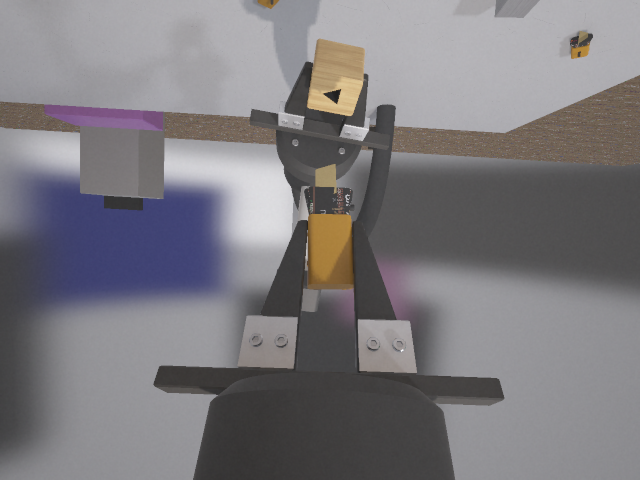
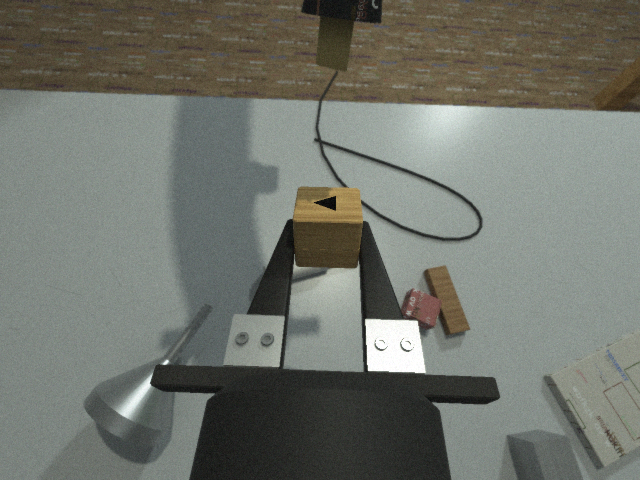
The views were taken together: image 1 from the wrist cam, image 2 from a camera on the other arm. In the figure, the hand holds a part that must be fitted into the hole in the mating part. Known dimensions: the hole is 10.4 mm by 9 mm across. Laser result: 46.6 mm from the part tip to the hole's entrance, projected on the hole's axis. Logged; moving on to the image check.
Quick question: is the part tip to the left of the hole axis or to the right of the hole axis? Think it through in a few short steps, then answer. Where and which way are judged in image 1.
Tip at [327, 169], hole at [333, 95]
Gap along the axis ≈ 46.6 mm
Pushed straight in, it lands at [335, 93]
Its miss has a component of 2.0 px to the right
Scale that way ≈ 1.94 px/mm
Offset = 2.0 / 1.94 = 1.0 mm
Answer: Right
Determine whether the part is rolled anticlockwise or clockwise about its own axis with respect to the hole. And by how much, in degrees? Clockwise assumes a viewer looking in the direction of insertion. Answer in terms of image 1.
Anticlockwise, 4°
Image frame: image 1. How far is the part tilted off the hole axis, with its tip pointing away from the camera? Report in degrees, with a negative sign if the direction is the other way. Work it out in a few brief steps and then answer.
Tip at [327, 169]
50 mm back along its center line: [330, 275]
If it were straight, that would be at [317, 274]
The difference has a component of 0.2 px nearer to the camera
At about 0.69 px/mm, that's 0.2 / 0.69 = 0.3 mm
Its rear end leans asin(0.3 / 50) = 0° that way
Answer: 0
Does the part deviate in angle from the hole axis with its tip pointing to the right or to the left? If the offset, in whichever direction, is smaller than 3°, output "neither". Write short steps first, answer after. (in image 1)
Tip at [327, 169]
50 mm back along its center line: [330, 275]
If it were straight, that would be at [317, 274]
The difference has a component of 13.5 px to the right
At about 2.51 px/mm, that's 13.5 / 2.51 = 5.4 mm
Its rear end leans asin(5.4 / 50) = 6° that way, so its tip points to the left
Answer: Left
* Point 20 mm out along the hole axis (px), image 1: [330, 126]
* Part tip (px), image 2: [335, 67]
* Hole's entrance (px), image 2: [328, 202]
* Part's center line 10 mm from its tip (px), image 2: [340, 26]
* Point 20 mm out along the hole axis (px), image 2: [329, 154]
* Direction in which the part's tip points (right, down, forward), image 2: [-0.11, 0.76, 0.64]
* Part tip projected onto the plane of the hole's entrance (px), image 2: [330, 200]
